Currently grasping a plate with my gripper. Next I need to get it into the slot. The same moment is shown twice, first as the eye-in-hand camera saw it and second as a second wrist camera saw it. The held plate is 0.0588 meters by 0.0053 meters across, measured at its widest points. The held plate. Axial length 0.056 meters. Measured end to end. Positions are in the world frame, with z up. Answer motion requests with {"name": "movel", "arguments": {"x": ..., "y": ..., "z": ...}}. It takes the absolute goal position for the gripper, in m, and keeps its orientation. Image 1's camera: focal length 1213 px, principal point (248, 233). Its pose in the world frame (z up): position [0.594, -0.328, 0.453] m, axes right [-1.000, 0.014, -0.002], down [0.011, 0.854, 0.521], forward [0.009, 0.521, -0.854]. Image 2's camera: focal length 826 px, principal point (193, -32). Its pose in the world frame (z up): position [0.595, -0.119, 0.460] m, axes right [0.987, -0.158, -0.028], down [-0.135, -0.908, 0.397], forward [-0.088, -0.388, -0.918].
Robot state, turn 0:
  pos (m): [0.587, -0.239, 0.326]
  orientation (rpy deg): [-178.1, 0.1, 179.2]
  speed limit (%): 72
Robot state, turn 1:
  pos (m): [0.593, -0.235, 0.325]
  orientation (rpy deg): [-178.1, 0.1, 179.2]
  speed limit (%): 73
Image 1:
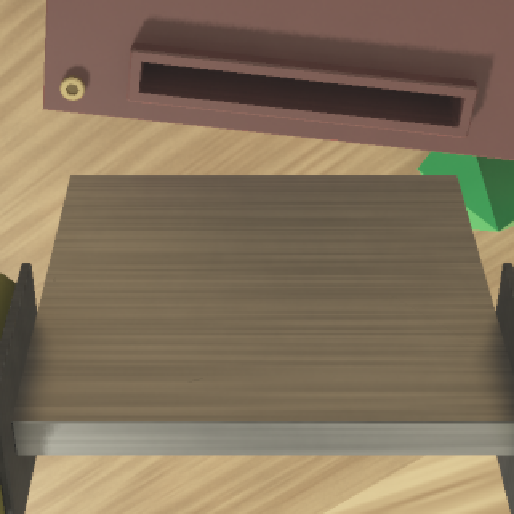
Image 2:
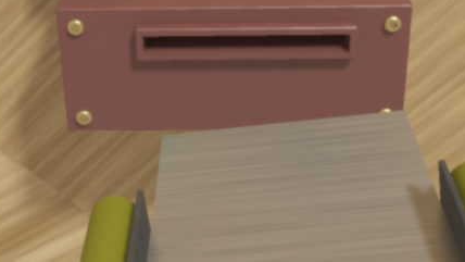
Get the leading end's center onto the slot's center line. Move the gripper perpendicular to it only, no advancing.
{"name": "movel", "arguments": {"x": 0.586, "y": -0.232, "z": 0.325}}

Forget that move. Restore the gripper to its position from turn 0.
{"name": "movel", "arguments": {"x": 0.587, "y": -0.239, "z": 0.326}}

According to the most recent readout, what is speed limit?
73%

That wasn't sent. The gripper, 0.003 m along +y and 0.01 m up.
{"name": "movel", "arguments": {"x": 0.593, "y": -0.232, "z": 0.335}}
